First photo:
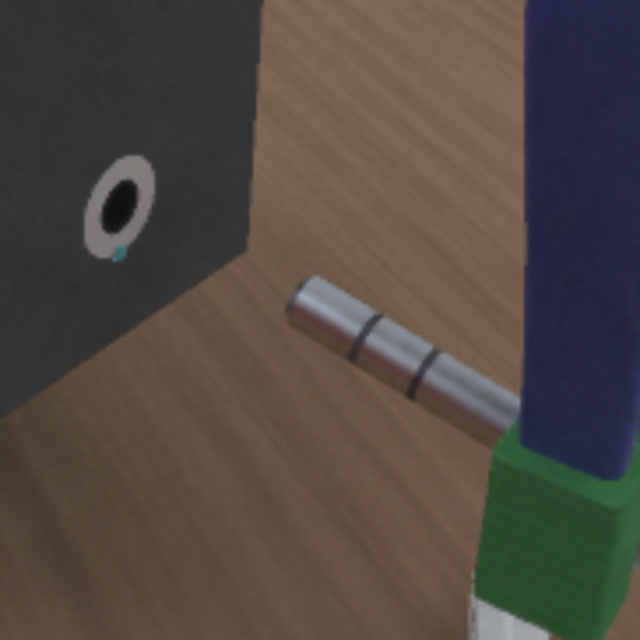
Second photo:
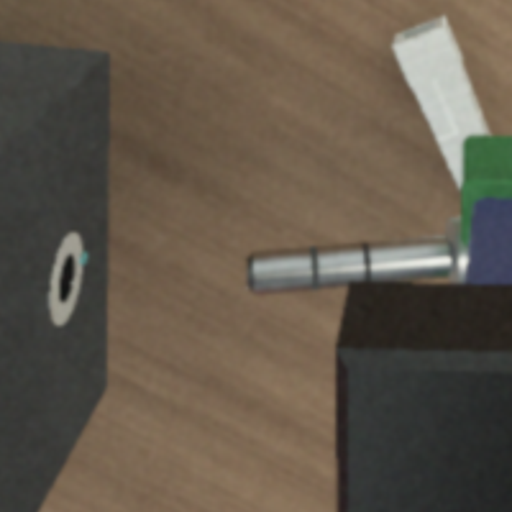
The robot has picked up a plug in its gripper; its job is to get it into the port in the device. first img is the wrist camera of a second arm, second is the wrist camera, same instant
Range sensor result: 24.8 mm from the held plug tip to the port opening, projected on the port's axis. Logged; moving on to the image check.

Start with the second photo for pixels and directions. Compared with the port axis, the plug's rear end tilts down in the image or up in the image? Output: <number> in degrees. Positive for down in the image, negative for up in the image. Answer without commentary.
-10
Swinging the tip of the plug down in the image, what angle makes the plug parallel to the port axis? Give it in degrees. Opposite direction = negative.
-10
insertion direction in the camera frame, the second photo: [-1.00, -0.09, -0.02]
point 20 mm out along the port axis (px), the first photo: (254, 267)
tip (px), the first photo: (296, 296)
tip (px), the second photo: (247, 274)
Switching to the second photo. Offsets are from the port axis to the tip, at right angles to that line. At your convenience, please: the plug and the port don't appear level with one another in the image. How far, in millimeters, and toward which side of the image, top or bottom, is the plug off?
Toward the top, 2.7 mm
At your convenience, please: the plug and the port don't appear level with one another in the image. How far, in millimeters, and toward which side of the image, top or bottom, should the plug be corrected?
Toward the bottom, 2.7 mm
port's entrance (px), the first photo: (119, 206)
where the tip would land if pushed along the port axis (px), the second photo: (73, 259)
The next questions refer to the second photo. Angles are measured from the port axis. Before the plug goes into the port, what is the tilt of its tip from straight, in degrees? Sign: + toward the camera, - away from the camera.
+9°
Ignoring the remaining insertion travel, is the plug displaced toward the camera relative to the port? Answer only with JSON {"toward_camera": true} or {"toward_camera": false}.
{"toward_camera": false}
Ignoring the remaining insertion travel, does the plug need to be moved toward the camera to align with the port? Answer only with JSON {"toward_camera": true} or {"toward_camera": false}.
{"toward_camera": true}
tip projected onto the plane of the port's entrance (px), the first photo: (128, 220)
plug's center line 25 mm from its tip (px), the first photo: (489, 413)
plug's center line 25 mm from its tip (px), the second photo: (418, 259)
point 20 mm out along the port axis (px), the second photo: (208, 290)
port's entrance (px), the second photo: (66, 278)
